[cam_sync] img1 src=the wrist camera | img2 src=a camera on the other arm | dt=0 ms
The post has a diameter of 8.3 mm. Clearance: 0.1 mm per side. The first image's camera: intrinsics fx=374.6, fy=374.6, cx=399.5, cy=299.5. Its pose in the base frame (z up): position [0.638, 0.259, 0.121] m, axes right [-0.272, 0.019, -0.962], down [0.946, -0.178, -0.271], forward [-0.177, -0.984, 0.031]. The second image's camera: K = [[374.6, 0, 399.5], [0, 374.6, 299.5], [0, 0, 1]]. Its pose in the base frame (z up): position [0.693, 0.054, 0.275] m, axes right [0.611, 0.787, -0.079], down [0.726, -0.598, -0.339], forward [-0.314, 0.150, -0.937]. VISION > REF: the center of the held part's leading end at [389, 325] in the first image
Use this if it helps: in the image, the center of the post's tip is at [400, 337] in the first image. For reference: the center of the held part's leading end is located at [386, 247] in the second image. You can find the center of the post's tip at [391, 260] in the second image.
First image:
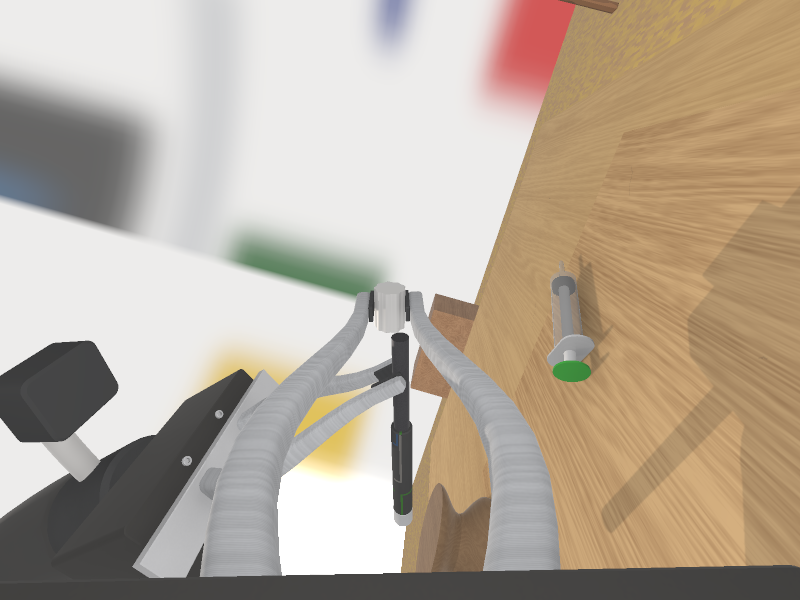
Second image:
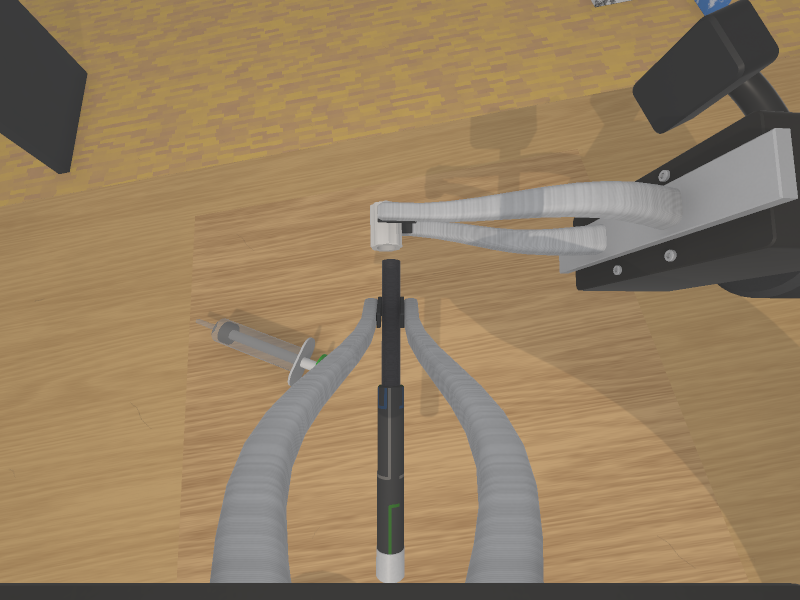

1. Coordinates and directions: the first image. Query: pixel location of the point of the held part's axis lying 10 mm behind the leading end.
[389, 306]
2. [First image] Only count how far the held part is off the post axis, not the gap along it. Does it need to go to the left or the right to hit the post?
right
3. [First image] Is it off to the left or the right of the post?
left
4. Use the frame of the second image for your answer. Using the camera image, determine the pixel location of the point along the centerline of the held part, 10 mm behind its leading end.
[385, 226]
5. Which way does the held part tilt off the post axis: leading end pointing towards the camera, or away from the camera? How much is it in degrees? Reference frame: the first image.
2° towards
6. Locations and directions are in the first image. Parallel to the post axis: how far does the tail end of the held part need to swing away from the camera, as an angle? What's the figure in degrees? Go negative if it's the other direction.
-2
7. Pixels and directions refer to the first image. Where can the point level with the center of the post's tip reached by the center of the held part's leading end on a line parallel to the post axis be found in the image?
[390, 334]
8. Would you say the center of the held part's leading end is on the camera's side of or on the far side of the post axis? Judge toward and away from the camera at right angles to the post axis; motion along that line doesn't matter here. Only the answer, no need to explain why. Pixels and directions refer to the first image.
far side
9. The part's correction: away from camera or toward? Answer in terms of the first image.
Toward the camera.
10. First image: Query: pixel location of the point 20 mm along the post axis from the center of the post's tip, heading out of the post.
[399, 298]
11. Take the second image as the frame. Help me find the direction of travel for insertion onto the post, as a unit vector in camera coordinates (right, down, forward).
[0.00, 0.99, -0.10]
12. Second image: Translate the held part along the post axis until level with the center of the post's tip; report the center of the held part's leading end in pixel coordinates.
[386, 258]
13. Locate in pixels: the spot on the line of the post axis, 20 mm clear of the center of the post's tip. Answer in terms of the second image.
[391, 218]
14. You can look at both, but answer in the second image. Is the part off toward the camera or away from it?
toward
